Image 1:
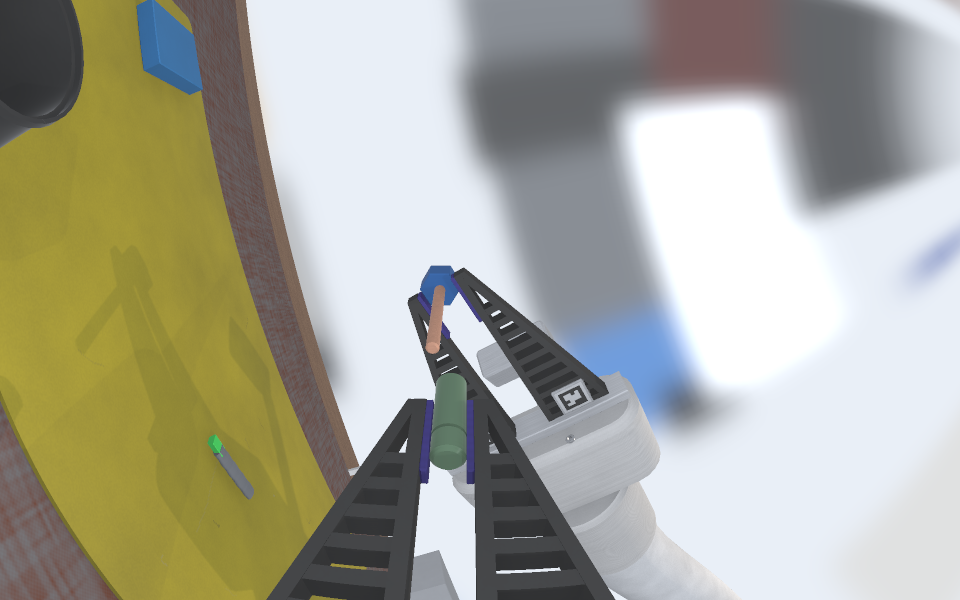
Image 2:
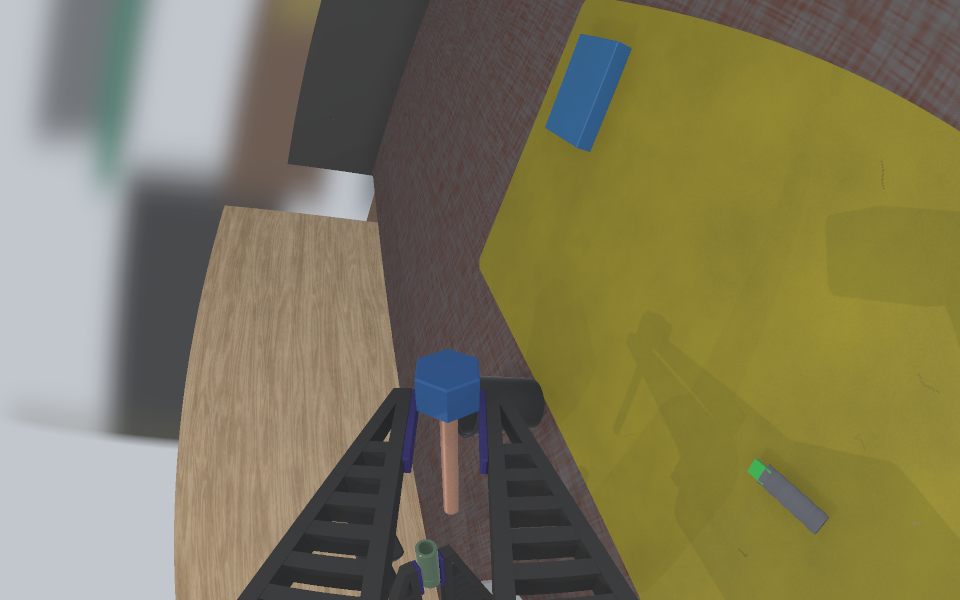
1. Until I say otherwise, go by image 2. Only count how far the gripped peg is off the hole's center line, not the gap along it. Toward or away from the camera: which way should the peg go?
Away from the camera

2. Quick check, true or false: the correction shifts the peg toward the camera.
False

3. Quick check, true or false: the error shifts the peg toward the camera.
True

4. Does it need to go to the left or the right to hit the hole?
left

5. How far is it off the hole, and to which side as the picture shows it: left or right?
9.9 mm to the right
